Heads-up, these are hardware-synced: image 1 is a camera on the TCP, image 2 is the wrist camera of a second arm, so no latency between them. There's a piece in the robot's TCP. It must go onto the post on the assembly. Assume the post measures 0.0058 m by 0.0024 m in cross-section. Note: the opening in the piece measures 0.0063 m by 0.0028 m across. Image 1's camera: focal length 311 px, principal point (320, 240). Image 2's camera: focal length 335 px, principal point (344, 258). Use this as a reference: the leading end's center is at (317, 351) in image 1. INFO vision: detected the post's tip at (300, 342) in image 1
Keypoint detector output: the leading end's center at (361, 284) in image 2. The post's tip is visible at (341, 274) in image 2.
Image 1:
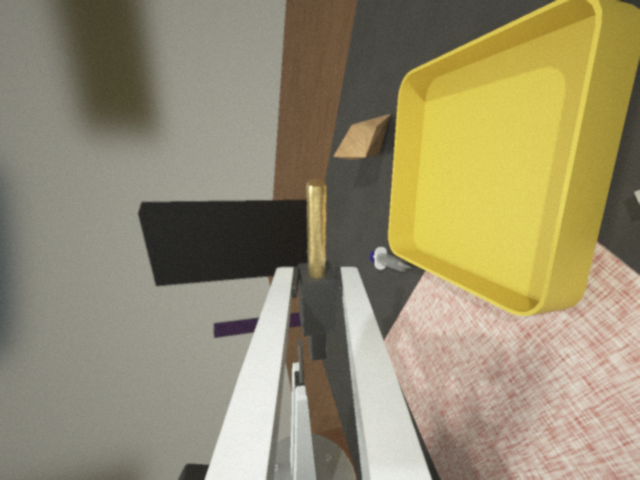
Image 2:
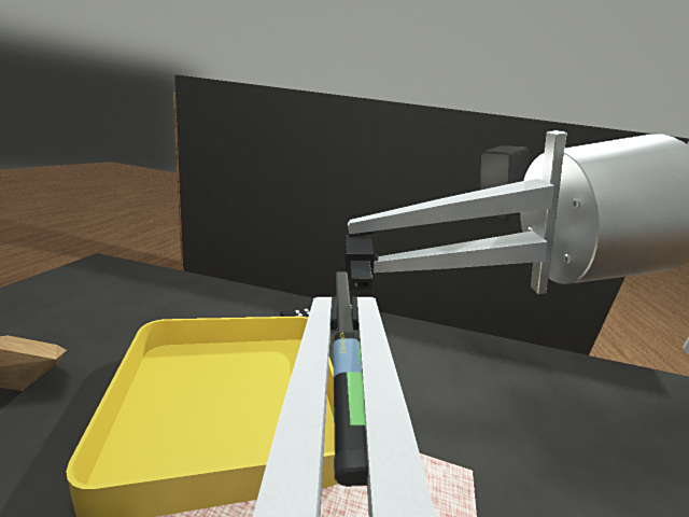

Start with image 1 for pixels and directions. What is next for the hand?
Swing the piece's rear end 2° away from the camera, pivoting on its leading end. Shift the piece 0.89 cm left and 0.95 cm away from the camera. Then push it straight on.
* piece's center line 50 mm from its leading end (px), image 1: (316, 271)
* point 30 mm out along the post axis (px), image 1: (298, 298)
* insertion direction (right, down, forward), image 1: [0.01, 0.90, 0.44]
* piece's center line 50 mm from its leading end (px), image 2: (357, 245)
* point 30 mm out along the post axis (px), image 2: (339, 248)
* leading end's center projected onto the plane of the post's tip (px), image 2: (361, 287)
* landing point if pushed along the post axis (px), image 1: (317, 355)
